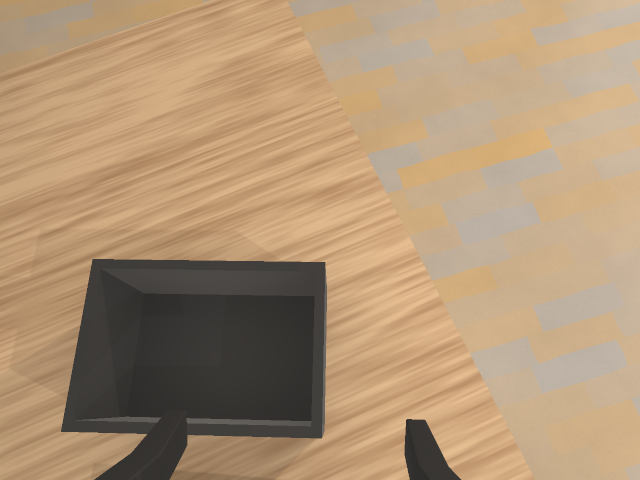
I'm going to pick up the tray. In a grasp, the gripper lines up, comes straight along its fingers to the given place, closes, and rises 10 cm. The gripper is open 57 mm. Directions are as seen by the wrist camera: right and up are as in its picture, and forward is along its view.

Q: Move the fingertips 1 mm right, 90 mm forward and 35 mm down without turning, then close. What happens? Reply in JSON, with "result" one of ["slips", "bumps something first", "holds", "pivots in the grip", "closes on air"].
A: {"result": "bumps something first"}
